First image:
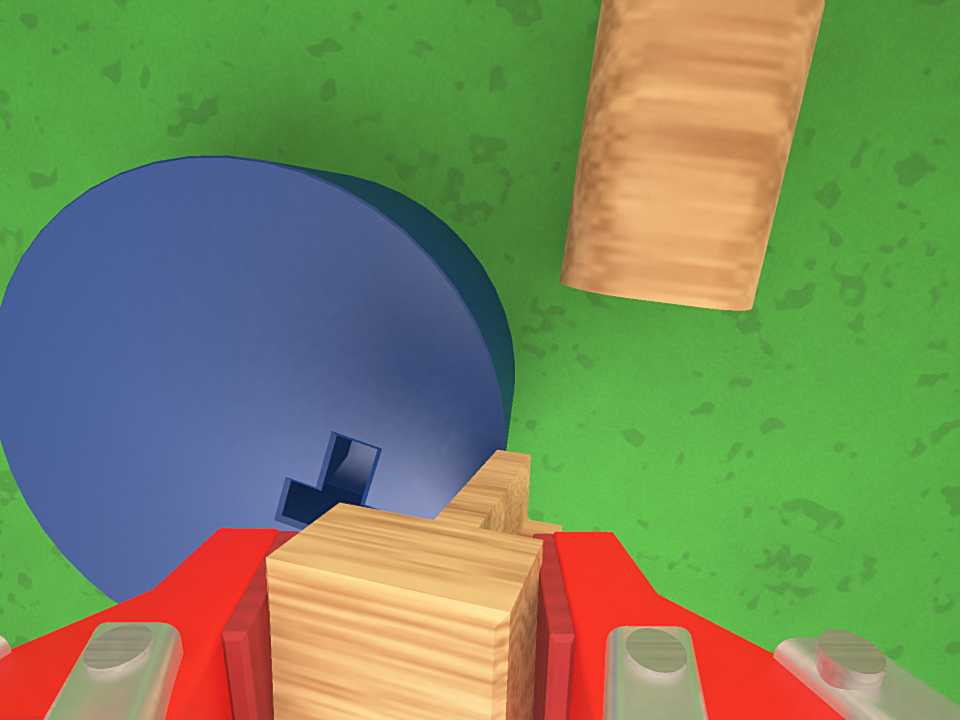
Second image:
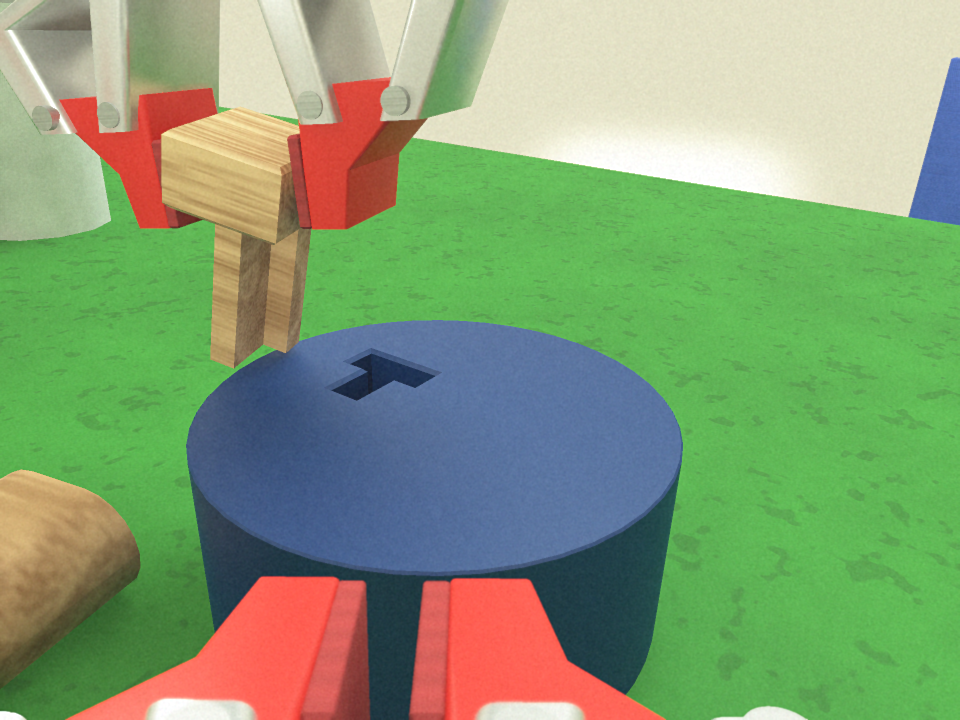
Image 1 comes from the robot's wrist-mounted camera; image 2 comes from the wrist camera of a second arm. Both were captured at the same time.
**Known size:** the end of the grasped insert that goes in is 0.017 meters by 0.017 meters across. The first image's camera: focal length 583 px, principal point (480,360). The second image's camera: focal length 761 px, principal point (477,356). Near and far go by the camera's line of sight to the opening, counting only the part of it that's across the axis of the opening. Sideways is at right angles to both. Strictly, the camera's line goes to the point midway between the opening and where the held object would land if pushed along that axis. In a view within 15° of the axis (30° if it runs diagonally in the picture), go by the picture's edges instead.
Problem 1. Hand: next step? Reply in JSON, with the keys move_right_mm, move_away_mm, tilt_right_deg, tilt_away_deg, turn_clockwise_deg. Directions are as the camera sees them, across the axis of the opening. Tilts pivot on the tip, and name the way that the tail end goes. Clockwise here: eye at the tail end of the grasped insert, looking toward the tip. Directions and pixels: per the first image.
{"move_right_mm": -27.7, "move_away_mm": 11.8, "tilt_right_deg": 13, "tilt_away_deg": -1, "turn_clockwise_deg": 18}

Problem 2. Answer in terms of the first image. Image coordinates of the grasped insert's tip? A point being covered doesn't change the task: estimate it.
(511,500)

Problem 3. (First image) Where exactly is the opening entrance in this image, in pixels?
(341,490)

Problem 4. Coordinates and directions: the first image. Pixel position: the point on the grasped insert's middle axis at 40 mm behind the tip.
(410,655)

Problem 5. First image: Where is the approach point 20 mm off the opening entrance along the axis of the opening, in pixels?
(296,555)

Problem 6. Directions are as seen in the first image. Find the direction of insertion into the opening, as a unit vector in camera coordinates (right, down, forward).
[0.10, -0.25, 0.96]

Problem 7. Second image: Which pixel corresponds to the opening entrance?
(374,376)

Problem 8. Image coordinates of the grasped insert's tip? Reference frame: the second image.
(244,345)

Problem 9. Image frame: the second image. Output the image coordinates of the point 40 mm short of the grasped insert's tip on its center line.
(256,173)

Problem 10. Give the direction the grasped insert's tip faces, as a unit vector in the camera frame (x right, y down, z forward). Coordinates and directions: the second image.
[-0.22, 0.82, 0.53]

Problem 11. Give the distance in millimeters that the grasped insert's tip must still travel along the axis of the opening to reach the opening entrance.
2.9 mm

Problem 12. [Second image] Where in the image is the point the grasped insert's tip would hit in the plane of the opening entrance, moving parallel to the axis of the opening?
(246,357)

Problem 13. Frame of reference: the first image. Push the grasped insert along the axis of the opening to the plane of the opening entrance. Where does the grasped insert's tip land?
(512,492)
